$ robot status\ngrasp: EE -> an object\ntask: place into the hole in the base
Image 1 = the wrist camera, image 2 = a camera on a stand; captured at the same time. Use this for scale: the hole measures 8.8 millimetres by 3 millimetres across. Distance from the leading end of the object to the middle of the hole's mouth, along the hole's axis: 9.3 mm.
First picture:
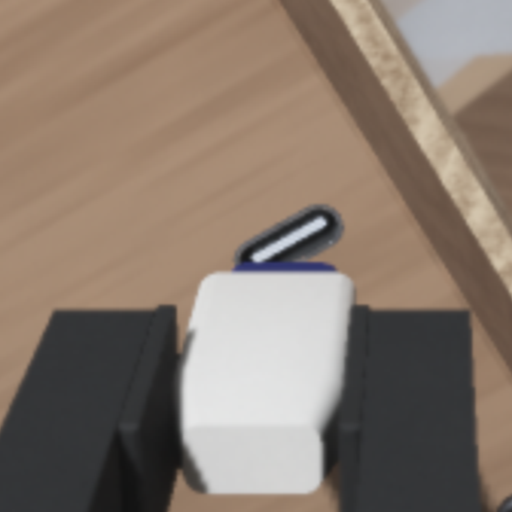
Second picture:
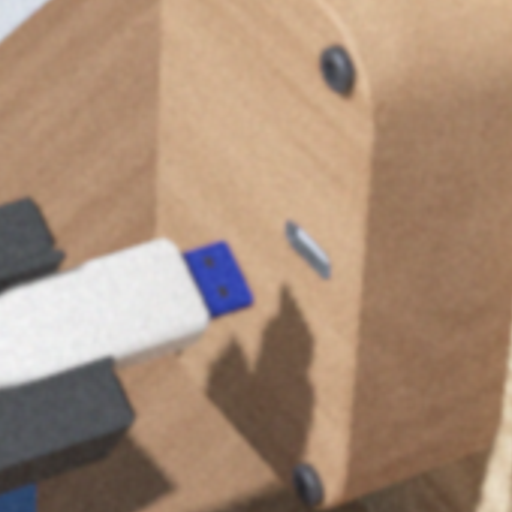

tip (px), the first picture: (285, 277)
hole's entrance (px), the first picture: (288, 243)
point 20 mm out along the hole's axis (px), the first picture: (274, 343)
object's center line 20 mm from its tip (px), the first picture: (266, 380)
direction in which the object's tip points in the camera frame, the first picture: [0.00, -0.40, 0.92]
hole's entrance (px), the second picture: (307, 249)
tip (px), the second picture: (238, 273)
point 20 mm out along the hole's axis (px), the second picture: (150, 304)
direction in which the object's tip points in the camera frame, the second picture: [0.89, -0.28, 0.36]
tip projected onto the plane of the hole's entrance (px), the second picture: (311, 247)
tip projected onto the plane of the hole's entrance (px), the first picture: (291, 233)
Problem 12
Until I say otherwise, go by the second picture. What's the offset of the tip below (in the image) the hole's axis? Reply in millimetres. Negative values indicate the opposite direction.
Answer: 0
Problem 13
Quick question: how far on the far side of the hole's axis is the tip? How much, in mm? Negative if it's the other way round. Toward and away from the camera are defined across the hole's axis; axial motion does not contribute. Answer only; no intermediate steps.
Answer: -1
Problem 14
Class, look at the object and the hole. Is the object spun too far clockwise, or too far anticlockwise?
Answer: clockwise
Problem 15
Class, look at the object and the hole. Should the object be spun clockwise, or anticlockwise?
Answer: anticlockwise
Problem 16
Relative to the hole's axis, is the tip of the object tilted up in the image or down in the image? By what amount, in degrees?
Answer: down, 1.0°
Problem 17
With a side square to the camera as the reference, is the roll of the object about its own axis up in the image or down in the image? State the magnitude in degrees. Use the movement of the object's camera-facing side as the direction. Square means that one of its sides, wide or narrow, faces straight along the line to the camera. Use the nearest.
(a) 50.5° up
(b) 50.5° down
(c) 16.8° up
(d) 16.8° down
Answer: c
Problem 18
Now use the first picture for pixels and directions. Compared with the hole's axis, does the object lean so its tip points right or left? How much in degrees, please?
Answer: right, 0.9°
